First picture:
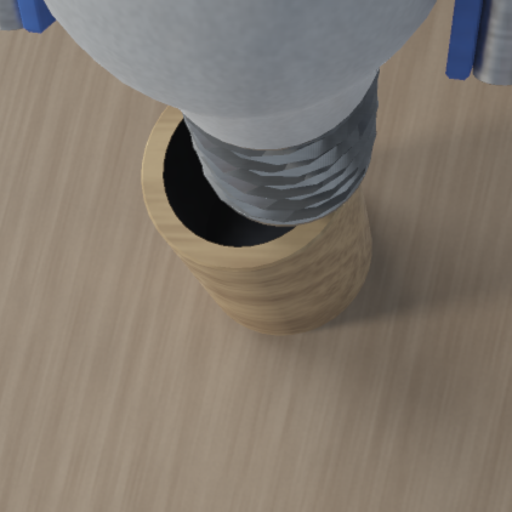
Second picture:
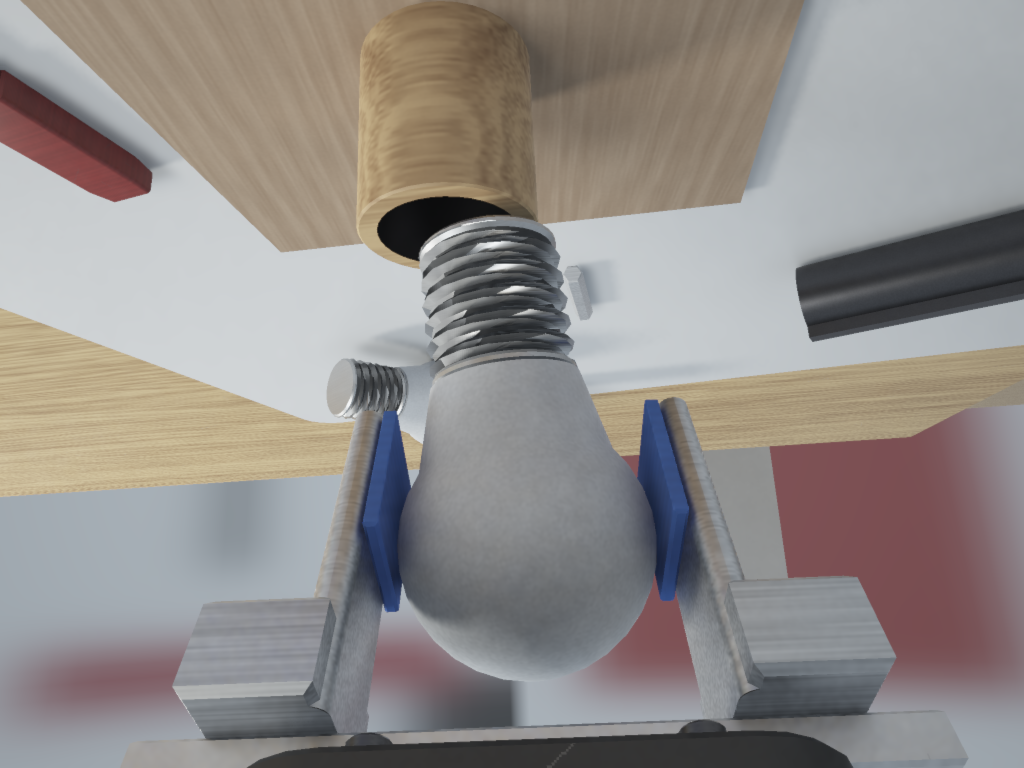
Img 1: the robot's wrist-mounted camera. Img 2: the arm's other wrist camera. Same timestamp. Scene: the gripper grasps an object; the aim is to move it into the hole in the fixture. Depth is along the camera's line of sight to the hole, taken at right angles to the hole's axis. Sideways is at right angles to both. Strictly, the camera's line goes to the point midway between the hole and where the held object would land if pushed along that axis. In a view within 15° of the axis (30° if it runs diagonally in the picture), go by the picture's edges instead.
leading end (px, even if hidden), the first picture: [287, 146]
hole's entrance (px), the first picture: [245, 164]
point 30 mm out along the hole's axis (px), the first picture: [191, 49]
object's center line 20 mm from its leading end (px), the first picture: [275, 71]
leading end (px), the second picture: [487, 248]
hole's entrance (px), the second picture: [448, 233]
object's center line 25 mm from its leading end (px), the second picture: [504, 378]
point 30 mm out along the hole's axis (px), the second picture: [451, 388]
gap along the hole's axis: 4.3 mm
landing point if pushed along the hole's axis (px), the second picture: [486, 227]
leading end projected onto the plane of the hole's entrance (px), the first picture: [292, 159]

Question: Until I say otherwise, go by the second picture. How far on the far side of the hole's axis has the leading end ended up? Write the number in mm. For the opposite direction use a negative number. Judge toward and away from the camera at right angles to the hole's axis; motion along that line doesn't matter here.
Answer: -2.3

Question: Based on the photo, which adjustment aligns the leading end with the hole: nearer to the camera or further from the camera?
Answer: further

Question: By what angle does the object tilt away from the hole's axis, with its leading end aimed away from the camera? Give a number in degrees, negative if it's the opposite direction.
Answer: +0.3

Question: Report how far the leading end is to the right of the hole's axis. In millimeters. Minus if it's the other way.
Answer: +7.1

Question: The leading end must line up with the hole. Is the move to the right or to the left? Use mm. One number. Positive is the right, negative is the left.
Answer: -7.1

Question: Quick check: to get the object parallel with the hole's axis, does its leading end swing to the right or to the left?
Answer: right

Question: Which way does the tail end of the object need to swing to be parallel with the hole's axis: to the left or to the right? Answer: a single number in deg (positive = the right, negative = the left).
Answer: -5.2
